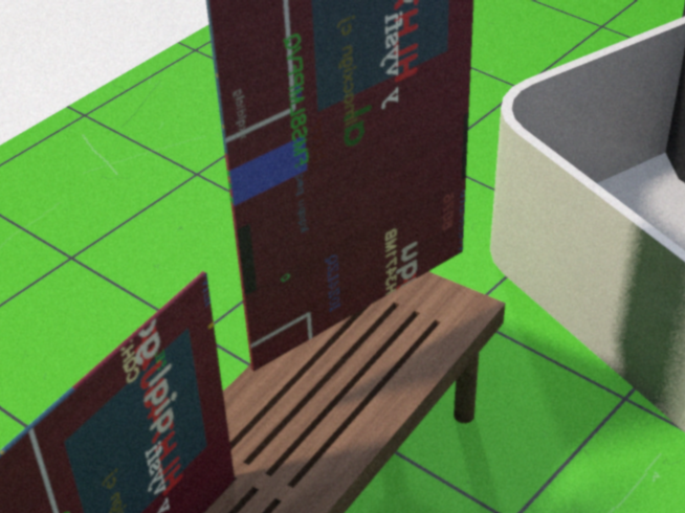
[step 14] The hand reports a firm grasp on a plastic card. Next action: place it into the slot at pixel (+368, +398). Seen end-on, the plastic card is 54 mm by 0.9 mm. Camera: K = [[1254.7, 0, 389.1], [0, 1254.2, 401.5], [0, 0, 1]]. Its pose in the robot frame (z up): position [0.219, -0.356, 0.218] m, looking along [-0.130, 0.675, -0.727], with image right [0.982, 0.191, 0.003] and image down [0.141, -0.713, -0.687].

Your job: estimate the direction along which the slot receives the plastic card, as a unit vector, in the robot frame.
[0.00, 0.00, -1.00]
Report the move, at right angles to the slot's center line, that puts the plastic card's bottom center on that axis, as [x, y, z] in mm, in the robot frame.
[3.3, -10.2, 0.0]
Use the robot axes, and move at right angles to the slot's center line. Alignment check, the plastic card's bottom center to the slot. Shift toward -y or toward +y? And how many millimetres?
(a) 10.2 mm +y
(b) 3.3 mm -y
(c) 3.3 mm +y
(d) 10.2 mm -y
d
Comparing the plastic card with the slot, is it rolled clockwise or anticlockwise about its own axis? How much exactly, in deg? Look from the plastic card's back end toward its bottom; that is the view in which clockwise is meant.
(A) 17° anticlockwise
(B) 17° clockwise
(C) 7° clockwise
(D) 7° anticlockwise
B
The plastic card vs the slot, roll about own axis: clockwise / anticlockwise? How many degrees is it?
clockwise, 17°
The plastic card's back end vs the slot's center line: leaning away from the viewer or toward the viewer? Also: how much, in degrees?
0°
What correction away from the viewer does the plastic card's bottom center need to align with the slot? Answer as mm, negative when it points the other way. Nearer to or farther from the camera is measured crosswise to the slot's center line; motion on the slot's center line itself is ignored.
-10.7
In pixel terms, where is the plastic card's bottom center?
(362, 308)
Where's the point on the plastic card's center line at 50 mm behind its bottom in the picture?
(355, 89)
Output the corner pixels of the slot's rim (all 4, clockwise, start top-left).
(433, 321), (439, 324), (295, 485), (289, 482)
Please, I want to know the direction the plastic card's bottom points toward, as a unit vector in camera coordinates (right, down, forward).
[0.01, 0.69, 0.72]
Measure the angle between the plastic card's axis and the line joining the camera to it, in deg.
48°
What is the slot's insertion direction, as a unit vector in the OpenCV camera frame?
[0.00, 0.69, 0.73]
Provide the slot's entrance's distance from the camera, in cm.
25.3 cm
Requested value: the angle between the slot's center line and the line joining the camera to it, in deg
44°
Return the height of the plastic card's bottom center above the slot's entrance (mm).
14.8 mm
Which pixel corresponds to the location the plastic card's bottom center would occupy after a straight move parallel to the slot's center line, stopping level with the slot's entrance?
(363, 361)
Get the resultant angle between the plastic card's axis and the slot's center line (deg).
1°
